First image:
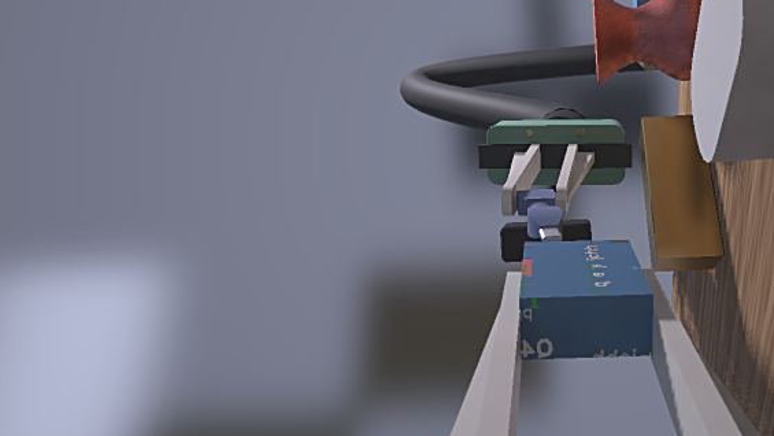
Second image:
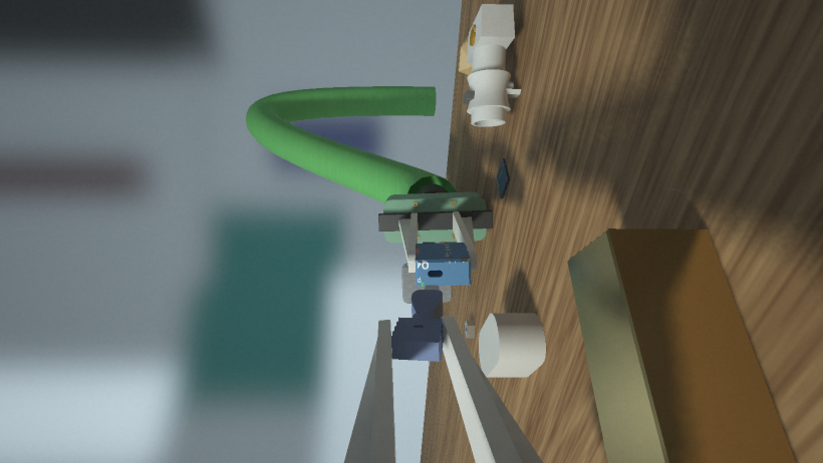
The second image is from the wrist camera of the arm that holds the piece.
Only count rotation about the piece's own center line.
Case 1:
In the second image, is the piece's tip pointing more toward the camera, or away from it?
Away
